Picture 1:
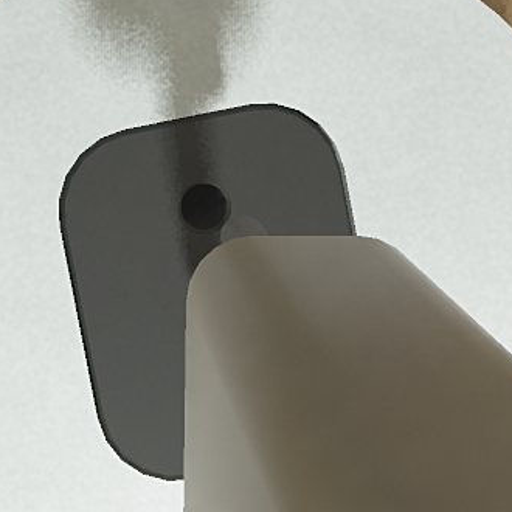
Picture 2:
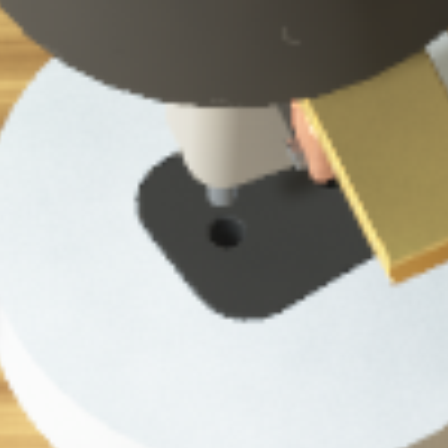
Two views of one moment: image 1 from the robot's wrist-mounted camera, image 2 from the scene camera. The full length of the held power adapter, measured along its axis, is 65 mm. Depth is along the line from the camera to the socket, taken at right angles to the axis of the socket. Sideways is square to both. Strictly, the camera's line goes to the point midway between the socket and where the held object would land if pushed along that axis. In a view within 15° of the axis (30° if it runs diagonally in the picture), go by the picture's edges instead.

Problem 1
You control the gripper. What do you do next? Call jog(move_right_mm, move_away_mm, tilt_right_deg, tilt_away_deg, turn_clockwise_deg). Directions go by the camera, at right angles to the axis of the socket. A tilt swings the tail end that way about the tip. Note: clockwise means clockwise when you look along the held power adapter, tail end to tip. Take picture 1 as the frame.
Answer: jog(0.0, 0.0, 0, 0, -12)
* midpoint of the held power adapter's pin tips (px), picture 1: (239, 329)
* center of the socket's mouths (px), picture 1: (220, 292)
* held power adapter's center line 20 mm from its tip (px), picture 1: (307, 461)
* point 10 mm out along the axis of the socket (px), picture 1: (245, 340)
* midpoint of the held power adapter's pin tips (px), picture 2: (280, 175)
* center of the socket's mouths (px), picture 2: (278, 201)
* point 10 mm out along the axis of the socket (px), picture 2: (281, 167)
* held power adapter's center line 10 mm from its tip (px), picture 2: (283, 140)
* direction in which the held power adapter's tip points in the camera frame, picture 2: [0.02, 0.55, 0.84]
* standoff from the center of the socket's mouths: 8 mm
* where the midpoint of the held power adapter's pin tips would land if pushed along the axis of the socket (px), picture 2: (278, 201)
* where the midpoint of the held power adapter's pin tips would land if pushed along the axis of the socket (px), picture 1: (220, 293)
